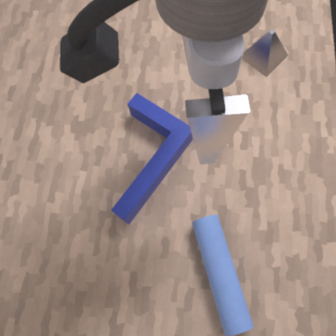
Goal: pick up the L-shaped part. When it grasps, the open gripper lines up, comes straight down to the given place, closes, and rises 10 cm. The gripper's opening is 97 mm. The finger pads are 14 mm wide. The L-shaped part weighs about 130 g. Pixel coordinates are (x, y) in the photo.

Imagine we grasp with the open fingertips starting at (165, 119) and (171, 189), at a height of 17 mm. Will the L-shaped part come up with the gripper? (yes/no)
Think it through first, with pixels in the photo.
Way in: a finger hits the L-shaped part at (160, 114).
Answer: no
